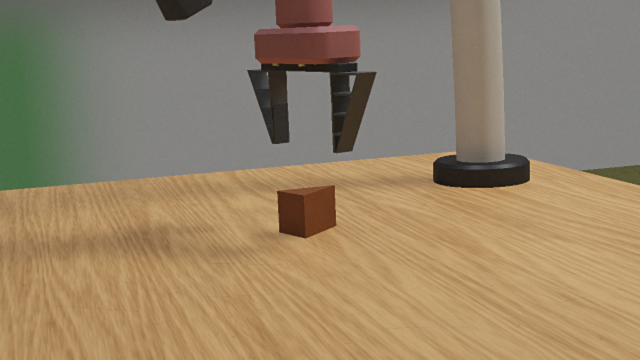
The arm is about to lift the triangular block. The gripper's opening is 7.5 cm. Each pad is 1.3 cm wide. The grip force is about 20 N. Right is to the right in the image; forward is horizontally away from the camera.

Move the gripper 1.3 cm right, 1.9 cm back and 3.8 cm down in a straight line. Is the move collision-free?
No
